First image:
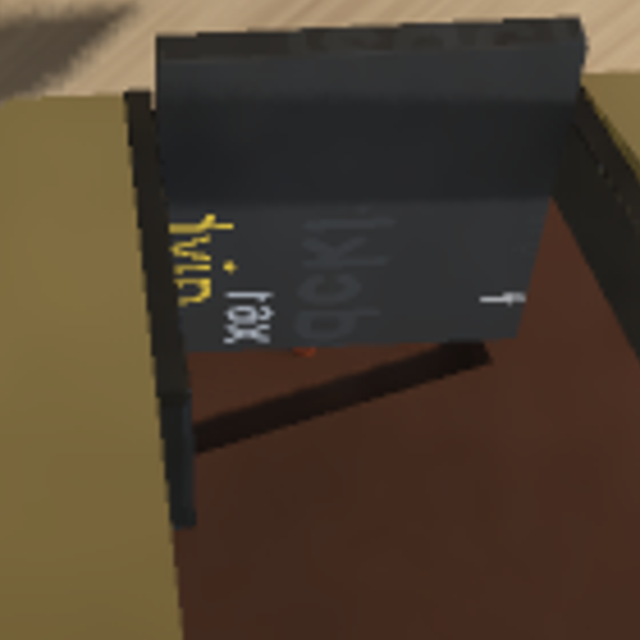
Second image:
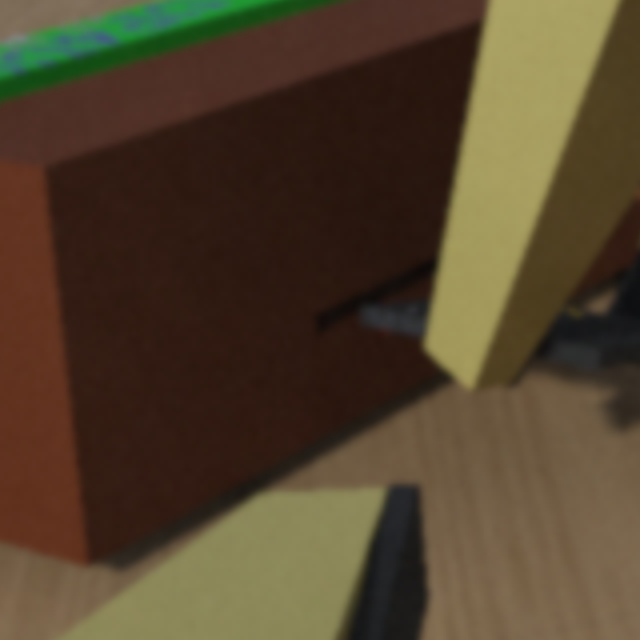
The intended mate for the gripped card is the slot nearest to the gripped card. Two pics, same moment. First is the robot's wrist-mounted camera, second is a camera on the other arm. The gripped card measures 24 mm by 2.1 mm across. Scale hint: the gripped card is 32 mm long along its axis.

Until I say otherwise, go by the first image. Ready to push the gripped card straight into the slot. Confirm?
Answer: No. Turn the gripped card 14.9° counterclockwise, as seen from its back end. Move the gripped card 0.9 mm to the near side. Then guide it straight in.
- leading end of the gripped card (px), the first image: [334, 333]
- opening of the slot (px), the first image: [325, 396]
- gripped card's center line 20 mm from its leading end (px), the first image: [355, 162]
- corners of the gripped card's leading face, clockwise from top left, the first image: [155, 327], [508, 311], [515, 340], [157, 356]
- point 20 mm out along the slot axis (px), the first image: [344, 237]
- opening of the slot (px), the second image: [384, 292]
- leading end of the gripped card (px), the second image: [426, 308]
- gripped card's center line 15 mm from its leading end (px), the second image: [531, 327]
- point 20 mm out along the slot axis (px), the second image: [521, 316]
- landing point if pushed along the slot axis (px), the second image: [381, 299]
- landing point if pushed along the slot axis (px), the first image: [327, 383]
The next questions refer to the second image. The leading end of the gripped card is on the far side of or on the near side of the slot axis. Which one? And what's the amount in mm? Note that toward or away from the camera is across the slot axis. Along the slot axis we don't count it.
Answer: 0.2 mm to the near side
